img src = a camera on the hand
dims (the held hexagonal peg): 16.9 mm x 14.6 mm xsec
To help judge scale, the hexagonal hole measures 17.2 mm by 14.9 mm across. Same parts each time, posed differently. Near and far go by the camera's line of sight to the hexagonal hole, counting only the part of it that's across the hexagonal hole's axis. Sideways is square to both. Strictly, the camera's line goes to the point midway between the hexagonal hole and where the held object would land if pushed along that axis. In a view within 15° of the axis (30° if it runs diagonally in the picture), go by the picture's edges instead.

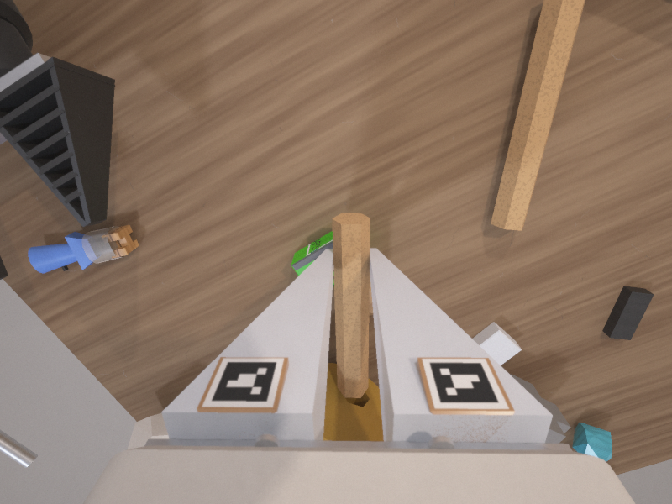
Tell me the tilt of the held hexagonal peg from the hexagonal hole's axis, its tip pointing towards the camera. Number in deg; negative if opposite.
-9

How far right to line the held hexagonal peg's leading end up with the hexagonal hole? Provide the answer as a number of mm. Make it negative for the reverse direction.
+2.9
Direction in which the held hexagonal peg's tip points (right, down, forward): [0.03, 0.91, 0.42]

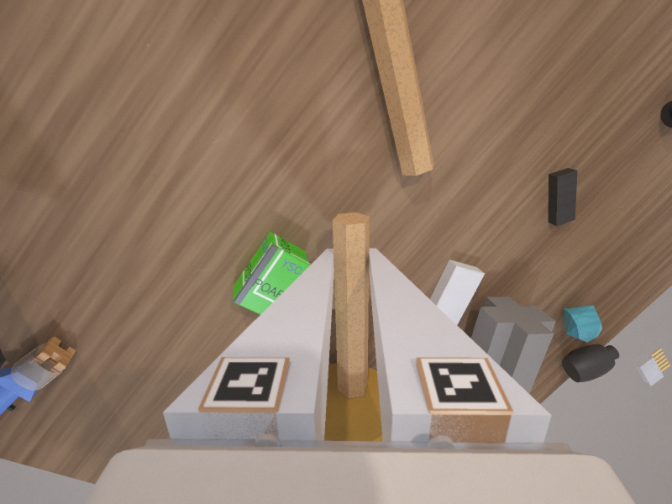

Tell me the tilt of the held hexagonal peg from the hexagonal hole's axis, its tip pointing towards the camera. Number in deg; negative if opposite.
0

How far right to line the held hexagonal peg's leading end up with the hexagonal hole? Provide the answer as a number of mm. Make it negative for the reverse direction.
0.0
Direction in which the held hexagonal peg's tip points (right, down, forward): [0.03, 0.91, 0.42]

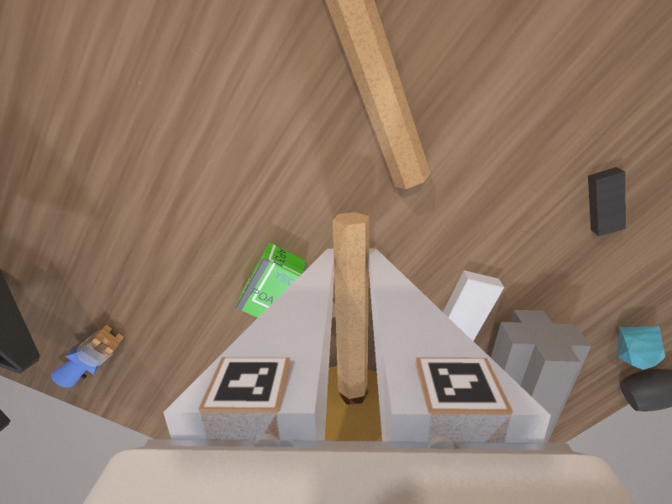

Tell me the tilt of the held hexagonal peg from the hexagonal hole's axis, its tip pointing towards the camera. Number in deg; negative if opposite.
+4
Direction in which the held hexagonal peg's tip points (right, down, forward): [0.03, 0.91, 0.42]

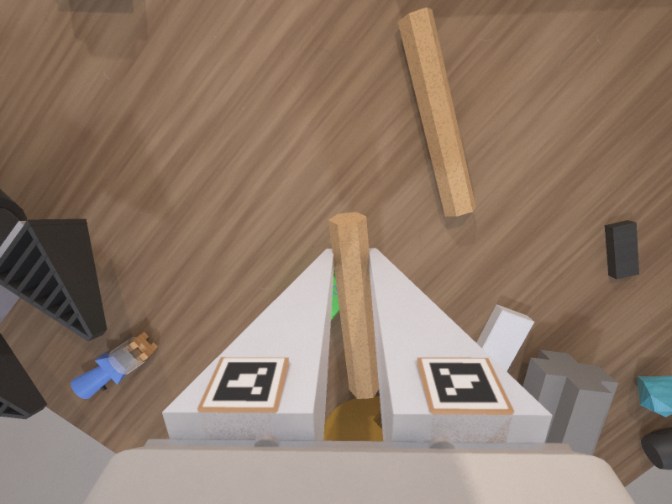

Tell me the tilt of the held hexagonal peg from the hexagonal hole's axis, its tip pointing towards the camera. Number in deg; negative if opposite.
-10

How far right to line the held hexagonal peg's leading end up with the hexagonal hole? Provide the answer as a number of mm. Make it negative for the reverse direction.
+13.1
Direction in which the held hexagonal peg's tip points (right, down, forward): [0.11, 0.91, 0.40]

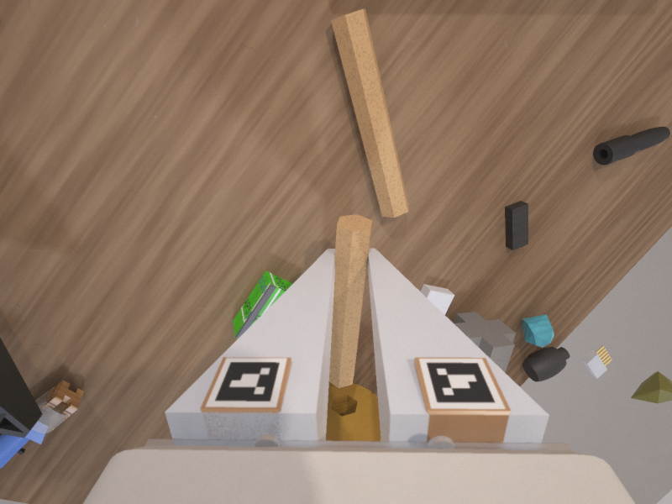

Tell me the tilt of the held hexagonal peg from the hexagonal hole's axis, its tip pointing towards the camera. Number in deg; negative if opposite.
-7

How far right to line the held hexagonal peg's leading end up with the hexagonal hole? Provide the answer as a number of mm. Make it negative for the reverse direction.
+1.7
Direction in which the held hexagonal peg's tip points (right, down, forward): [-0.06, 0.85, 0.52]

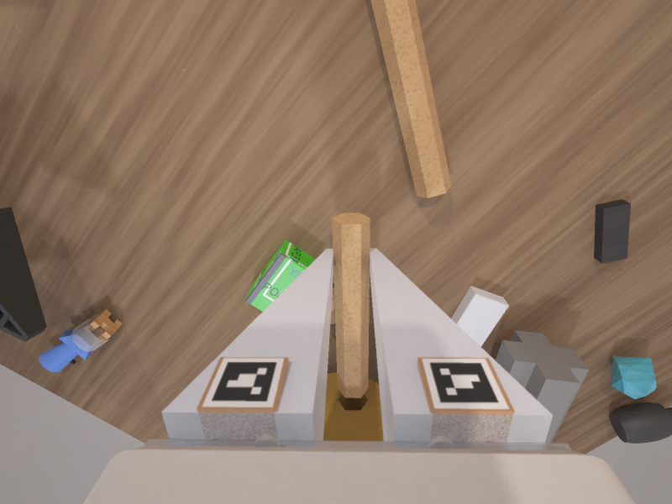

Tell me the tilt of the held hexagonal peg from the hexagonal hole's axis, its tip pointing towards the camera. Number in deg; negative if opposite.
0

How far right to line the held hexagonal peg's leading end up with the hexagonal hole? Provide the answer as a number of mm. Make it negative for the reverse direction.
0.0
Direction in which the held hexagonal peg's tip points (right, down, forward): [0.03, 0.91, 0.42]

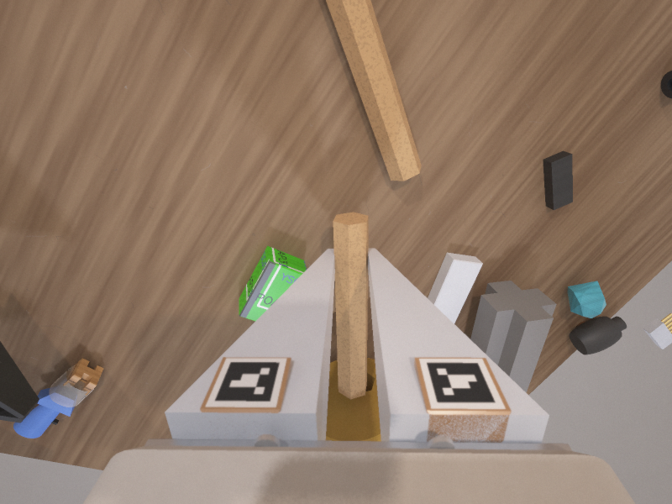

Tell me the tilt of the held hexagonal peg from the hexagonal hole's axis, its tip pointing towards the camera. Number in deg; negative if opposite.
+5

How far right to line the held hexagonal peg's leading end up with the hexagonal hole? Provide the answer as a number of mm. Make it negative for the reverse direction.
+5.0
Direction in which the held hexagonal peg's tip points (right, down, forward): [0.03, 0.91, 0.42]

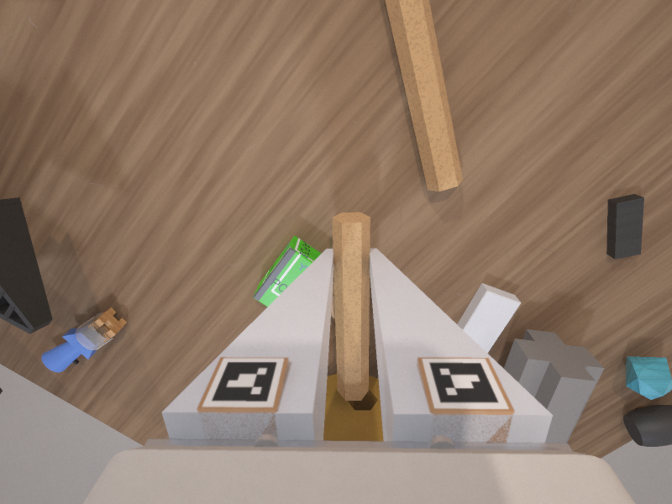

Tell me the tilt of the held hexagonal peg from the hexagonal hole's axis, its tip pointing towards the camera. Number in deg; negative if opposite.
0

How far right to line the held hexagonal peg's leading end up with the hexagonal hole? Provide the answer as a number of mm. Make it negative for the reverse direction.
+5.0
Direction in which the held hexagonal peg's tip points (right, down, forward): [0.03, 0.92, 0.39]
